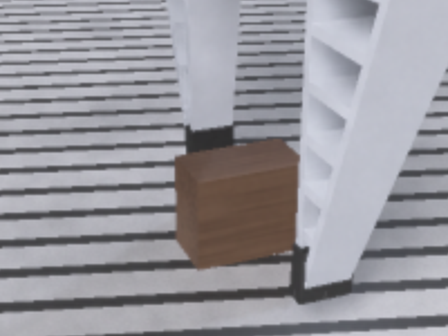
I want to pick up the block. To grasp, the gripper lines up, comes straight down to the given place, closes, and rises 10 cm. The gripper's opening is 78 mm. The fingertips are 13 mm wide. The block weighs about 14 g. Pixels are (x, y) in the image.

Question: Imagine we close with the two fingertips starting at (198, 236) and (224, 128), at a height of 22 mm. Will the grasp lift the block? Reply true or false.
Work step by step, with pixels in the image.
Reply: Way in: clear.
The fingers overlap it by 9 mm from their tips.
Width at the pads: 24 mm
Once gripped, the pads press on it head-on.
Weight: about 14 g
Center of mass: (239, 203), 11 mm horizontally from the middle of where it's gripped
The pads can hold that.
Answer: true
